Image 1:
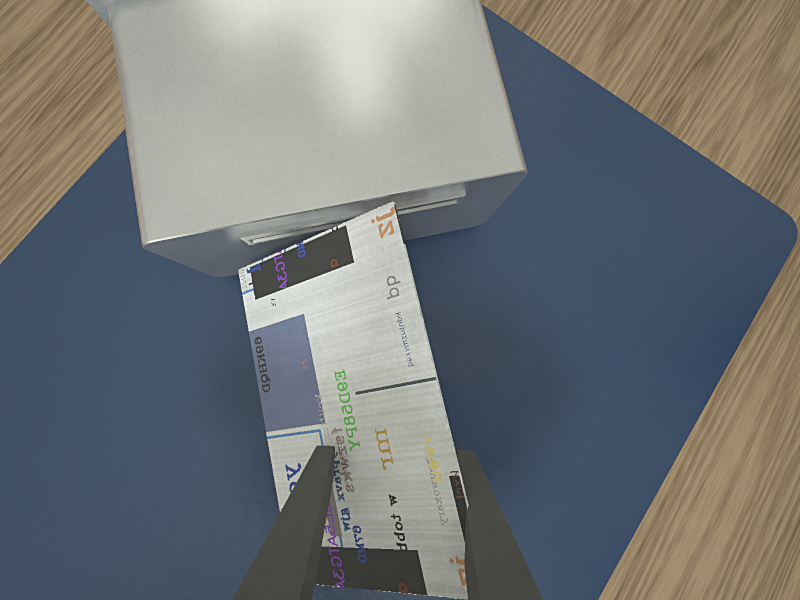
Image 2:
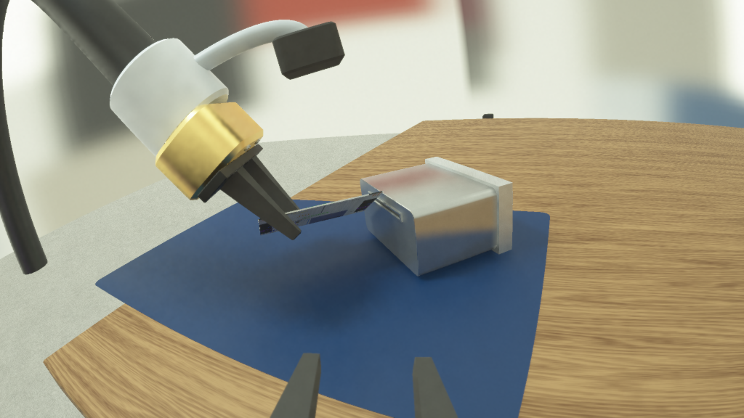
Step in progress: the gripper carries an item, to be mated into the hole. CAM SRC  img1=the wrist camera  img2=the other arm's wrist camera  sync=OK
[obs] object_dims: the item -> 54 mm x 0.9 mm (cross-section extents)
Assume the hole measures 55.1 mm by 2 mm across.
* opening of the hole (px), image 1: [356, 220]
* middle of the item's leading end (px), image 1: [307, 239]
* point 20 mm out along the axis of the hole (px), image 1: [372, 293]
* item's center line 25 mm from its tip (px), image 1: [326, 331]
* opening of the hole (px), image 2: [382, 205]
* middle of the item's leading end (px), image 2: [373, 201]
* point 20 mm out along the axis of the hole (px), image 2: [356, 212]
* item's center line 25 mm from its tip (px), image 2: [341, 209]
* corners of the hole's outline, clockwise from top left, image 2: [369, 194], [398, 215], [398, 218], [369, 196]
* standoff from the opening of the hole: 2.2 mm
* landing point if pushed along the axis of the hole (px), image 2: [375, 201]
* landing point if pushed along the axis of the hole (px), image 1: [305, 231]

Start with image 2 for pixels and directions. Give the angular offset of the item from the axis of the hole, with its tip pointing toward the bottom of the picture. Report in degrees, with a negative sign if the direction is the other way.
1

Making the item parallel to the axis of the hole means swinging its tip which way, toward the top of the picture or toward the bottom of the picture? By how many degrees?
up, 1°

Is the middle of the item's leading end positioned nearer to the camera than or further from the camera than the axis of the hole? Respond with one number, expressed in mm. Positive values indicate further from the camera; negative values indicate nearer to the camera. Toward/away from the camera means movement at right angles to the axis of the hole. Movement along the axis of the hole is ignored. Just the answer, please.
13.1

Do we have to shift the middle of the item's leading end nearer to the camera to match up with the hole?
yes

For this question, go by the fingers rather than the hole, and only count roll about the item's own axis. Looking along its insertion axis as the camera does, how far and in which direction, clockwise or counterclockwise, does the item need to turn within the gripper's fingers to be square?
It needs to turn 29° clockwise in the fingers.

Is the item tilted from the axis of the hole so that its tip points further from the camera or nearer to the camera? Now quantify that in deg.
further, 1°

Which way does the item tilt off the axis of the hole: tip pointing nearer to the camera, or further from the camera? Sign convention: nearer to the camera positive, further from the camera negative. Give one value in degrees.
-1

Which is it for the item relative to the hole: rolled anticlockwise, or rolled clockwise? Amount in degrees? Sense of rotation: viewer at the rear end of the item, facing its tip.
anticlockwise, 32°

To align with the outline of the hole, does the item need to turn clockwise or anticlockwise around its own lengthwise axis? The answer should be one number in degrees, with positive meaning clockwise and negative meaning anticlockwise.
32

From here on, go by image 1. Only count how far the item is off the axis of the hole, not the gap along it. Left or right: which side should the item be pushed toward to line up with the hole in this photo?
right

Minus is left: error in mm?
-13.7 mm

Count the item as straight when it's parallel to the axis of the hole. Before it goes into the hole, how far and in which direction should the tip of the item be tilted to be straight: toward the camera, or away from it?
2° toward the camera
